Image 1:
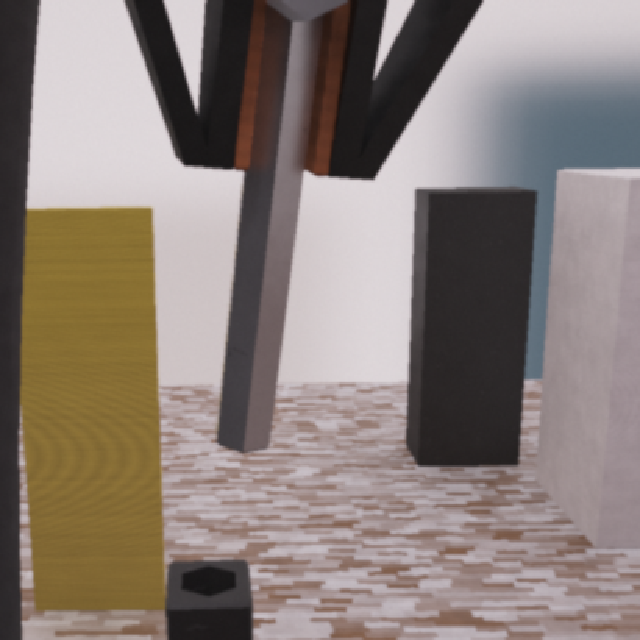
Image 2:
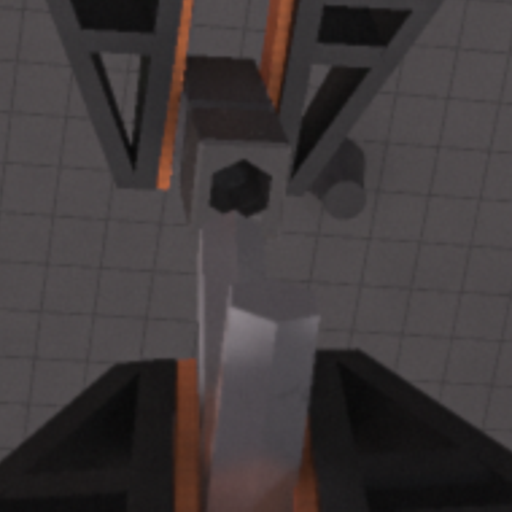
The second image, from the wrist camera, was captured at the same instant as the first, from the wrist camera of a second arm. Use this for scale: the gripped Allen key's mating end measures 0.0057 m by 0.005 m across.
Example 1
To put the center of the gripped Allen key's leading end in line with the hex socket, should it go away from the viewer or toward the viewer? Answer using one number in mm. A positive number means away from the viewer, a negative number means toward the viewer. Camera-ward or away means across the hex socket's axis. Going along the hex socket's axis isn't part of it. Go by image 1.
+3.0
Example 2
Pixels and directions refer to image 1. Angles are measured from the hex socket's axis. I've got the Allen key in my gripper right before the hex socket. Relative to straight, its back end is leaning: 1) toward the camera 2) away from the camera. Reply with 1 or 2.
1
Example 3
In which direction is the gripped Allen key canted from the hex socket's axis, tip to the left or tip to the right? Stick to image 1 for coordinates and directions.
Left
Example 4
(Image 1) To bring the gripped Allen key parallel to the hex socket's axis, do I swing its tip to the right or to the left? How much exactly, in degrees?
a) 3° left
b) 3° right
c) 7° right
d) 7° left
c
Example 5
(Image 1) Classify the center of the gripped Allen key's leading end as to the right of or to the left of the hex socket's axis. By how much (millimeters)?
3.5 mm right
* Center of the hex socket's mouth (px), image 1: [208, 580]
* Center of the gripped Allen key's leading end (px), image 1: [241, 442]
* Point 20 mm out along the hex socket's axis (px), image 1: [203, 395]
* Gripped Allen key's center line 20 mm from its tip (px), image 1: [265, 232]
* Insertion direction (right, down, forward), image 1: [0.02, 0.95, 0.31]
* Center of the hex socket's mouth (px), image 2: [240, 190]
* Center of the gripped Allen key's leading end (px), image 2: [230, 241]
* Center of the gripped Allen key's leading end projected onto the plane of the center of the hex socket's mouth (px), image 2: [206, 158]
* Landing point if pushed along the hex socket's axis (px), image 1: [243, 594]
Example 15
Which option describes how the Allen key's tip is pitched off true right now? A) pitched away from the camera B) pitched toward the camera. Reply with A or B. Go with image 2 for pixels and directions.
A
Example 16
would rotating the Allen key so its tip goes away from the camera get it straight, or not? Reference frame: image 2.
no
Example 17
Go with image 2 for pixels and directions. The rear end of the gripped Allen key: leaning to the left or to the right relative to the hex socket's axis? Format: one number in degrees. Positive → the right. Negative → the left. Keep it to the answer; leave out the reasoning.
-5
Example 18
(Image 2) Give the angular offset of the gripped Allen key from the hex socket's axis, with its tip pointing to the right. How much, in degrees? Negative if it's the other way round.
+5
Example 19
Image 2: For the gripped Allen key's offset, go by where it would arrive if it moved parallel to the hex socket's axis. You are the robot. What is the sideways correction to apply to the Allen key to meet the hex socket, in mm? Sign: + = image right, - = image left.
+2.1 mm
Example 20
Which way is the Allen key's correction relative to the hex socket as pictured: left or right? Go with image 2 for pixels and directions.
Right
